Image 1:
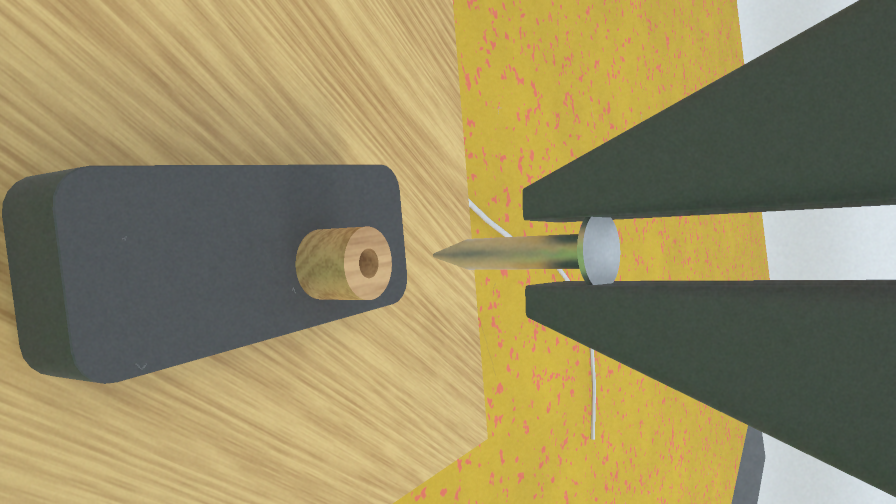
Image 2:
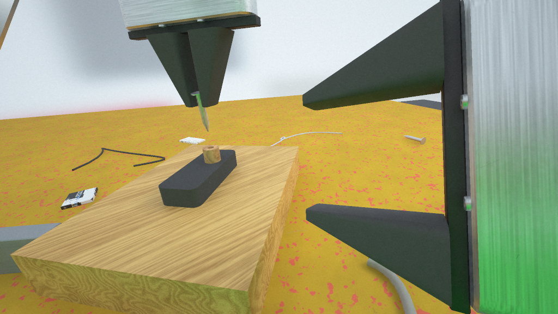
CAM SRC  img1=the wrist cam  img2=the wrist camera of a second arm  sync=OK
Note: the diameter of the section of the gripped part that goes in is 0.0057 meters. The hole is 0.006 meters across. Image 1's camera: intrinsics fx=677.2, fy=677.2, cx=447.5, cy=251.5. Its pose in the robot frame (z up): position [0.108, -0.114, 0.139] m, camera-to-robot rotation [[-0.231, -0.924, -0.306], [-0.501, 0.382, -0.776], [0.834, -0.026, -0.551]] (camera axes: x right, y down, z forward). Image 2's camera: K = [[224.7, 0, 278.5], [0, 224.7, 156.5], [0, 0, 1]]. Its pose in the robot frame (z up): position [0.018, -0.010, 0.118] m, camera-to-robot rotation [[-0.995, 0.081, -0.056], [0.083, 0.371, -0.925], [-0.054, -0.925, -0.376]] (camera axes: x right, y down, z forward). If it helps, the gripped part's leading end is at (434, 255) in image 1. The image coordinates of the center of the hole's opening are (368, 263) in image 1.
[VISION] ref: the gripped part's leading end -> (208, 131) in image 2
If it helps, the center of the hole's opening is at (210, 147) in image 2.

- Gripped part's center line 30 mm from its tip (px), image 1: (572, 251)
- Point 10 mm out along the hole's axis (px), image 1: (409, 262)
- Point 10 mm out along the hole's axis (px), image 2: (208, 137)
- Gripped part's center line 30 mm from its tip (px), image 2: (199, 98)
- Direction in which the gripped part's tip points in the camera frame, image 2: [0.09, 0.87, 0.48]
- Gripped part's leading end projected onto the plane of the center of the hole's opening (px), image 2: (210, 146)
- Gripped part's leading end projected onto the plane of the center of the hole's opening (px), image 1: (376, 257)

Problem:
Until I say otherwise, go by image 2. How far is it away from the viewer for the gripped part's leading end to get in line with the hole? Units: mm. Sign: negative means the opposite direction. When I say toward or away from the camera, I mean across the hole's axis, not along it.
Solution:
-2.6

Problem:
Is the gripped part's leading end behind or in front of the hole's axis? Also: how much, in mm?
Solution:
Behind, 2.6 mm

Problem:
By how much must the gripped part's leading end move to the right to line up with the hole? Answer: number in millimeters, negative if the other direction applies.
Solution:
-0.4

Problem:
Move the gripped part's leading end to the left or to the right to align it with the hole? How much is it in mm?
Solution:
Left, 0.4 mm

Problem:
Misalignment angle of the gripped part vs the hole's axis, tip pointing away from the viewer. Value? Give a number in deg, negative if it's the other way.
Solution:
6

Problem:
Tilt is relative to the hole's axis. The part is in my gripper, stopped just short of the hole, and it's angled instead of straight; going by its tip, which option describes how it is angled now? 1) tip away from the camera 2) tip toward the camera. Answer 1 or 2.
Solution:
1

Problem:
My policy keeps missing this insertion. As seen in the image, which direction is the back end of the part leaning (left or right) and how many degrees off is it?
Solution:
Left, 4 degrees

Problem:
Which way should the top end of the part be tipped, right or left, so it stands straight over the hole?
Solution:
It should be tipped right.
